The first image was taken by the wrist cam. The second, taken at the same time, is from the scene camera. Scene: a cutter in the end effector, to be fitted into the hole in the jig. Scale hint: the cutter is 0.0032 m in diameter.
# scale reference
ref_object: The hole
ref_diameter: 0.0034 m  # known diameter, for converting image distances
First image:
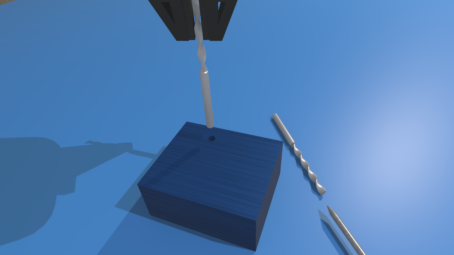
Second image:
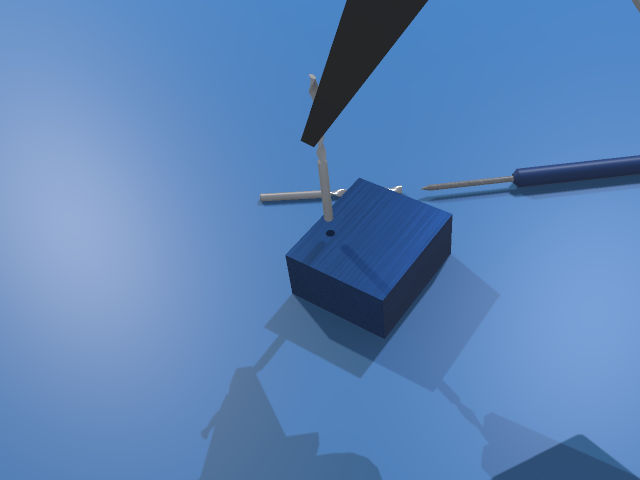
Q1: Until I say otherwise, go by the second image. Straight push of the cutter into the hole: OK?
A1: Yes. It's lined up and straight, so slide it straight in.

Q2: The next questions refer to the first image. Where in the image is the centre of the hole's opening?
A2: x=211, y=138

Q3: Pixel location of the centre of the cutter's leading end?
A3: x=210, y=126

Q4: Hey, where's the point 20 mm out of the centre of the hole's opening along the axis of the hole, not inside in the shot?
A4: x=207, y=101

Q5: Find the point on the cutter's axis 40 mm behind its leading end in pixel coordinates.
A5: x=199, y=35

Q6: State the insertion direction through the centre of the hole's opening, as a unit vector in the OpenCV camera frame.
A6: [0.06, 0.77, 0.63]

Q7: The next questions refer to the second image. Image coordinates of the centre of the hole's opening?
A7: x=330, y=233

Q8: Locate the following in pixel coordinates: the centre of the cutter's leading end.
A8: x=328, y=219

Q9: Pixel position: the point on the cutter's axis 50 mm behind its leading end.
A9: x=315, y=102

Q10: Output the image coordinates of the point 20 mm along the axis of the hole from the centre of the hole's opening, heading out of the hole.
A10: x=325, y=192

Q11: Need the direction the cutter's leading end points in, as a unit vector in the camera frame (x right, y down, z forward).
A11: [0.08, 0.70, 0.71]

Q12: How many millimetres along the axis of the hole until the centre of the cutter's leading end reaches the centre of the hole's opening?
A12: 7 mm

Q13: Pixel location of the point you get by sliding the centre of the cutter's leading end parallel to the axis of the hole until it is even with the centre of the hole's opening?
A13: x=330, y=233

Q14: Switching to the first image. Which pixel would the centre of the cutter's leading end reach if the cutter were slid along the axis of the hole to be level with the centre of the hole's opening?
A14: x=212, y=138

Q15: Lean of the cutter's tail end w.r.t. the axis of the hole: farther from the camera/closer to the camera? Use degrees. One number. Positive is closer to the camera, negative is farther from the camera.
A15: 0
